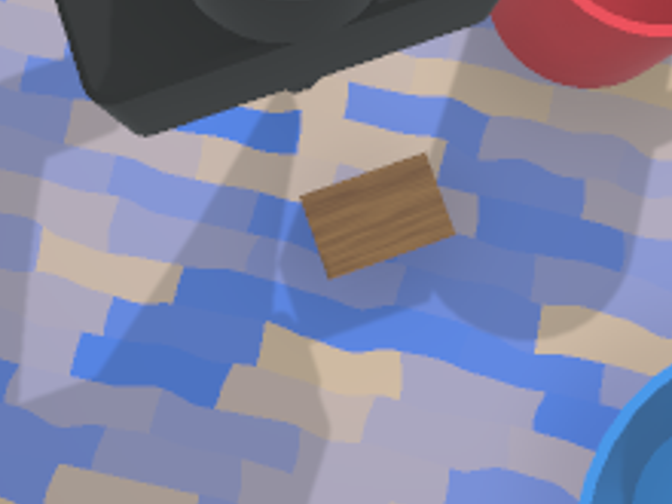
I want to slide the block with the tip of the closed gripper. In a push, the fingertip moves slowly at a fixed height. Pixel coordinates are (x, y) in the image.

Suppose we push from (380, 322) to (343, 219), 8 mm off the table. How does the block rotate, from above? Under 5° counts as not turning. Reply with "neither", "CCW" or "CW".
CW
